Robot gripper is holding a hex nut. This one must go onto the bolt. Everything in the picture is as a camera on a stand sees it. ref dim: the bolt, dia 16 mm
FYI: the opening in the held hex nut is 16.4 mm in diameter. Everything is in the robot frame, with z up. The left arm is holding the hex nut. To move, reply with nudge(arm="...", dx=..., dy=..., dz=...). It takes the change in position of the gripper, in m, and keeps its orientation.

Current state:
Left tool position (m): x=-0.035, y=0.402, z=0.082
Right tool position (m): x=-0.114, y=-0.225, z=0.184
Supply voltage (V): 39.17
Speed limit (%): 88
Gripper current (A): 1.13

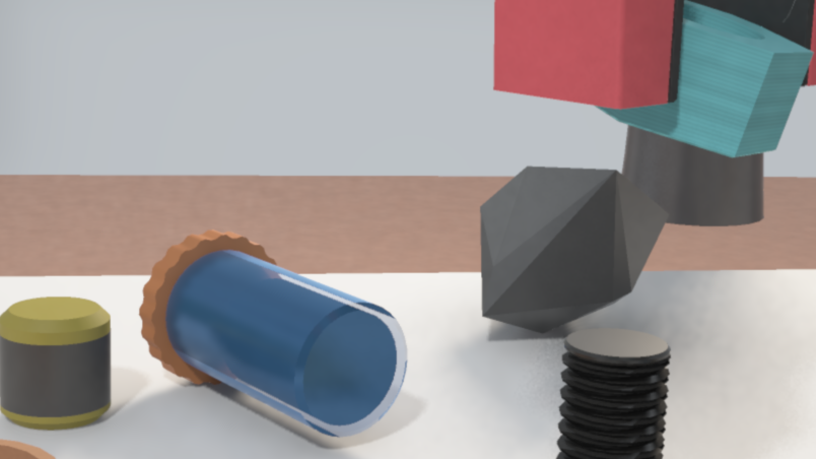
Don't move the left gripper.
nudge(arm="left", dx=0.000, dy=0.000, dz=0.000)

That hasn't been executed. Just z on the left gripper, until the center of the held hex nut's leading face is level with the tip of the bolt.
nudge(arm="left", dx=0.000, dy=0.000, dz=-0.035)
